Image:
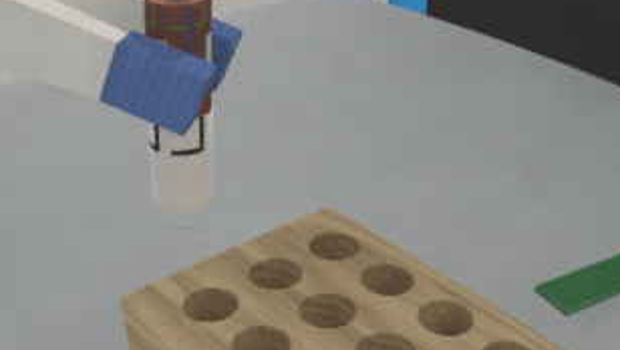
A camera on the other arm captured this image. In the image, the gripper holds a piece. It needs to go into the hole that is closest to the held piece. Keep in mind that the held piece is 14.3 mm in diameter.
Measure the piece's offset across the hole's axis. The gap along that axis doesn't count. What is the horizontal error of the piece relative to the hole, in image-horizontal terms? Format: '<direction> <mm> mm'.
left 4.2 mm
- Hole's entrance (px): (210, 304)
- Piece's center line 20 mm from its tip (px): (180, 122)
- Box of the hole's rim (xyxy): [182, 287, 239, 322]
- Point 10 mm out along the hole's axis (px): (207, 273)
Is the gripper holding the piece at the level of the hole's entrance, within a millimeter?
No
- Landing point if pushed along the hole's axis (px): (194, 304)
